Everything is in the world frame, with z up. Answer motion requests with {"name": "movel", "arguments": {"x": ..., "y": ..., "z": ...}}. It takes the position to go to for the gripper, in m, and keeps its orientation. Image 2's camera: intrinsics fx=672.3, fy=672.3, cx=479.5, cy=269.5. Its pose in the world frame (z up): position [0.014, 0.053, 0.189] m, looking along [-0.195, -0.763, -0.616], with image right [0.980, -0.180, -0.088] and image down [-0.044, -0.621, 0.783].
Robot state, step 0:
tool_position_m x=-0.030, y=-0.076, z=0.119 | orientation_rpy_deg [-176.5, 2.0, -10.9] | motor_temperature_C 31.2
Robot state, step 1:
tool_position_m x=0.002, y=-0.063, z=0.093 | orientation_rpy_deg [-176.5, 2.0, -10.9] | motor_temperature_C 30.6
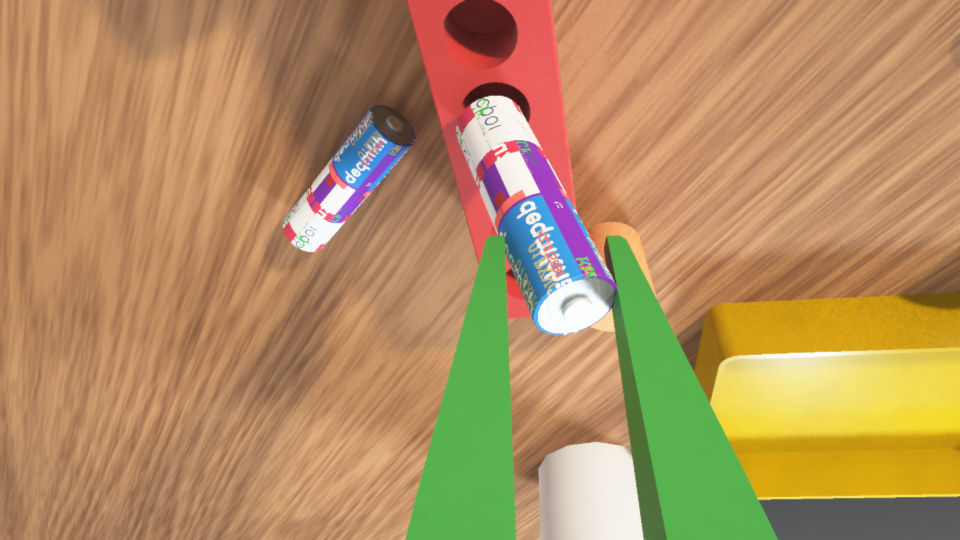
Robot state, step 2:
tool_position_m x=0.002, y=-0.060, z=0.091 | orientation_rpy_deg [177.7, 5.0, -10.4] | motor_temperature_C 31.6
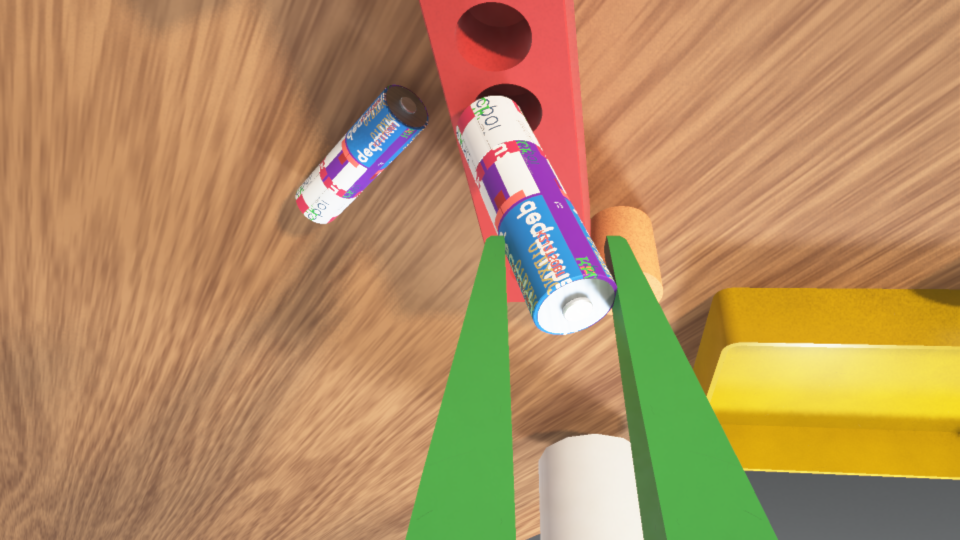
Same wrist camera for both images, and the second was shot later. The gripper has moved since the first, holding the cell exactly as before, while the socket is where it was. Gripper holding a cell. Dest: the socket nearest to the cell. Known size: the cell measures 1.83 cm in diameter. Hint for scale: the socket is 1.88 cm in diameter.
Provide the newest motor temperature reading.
31.6 C

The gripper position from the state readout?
x=0.002, y=-0.060, z=0.091
